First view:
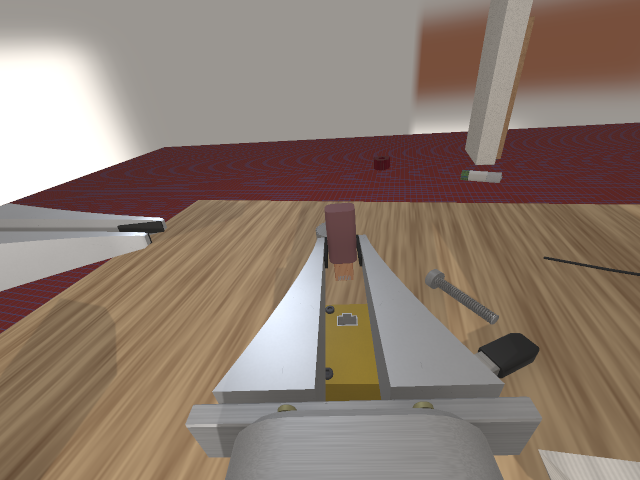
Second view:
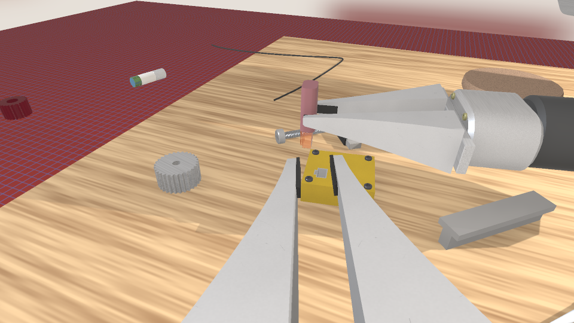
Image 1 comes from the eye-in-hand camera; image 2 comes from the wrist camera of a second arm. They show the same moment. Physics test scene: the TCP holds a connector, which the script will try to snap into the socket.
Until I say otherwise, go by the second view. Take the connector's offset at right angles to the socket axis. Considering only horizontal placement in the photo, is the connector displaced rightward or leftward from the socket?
It's displaced leftward.
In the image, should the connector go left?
No
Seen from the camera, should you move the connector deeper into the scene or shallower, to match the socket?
Shallower
